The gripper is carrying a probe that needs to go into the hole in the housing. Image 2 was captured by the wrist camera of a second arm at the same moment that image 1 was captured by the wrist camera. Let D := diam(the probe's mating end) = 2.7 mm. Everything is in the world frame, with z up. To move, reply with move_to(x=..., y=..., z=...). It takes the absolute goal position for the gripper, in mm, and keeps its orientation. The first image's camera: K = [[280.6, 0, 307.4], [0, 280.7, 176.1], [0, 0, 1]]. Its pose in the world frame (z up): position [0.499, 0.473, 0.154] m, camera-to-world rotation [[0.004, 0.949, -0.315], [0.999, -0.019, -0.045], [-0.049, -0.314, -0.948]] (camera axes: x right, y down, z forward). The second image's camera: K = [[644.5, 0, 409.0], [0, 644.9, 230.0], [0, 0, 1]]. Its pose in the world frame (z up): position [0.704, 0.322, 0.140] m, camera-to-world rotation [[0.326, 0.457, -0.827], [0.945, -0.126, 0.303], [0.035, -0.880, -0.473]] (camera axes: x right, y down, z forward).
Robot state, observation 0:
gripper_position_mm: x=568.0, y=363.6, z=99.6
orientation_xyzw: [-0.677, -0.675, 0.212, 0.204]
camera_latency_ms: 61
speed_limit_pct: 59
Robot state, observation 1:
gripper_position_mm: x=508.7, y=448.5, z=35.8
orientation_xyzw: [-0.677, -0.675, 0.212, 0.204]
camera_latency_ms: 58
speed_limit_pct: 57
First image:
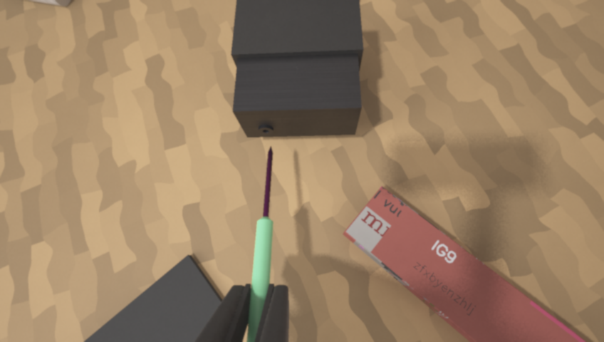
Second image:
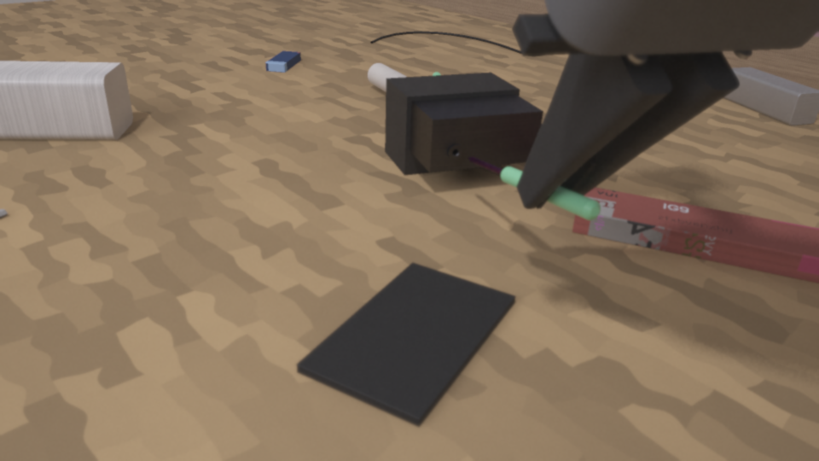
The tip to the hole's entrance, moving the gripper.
move_to(x=500.2, y=445.4, z=35.7)
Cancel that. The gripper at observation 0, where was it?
x=568.0, y=363.6, z=99.6
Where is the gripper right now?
x=508.7, y=448.5, z=35.8
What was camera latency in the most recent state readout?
58 ms
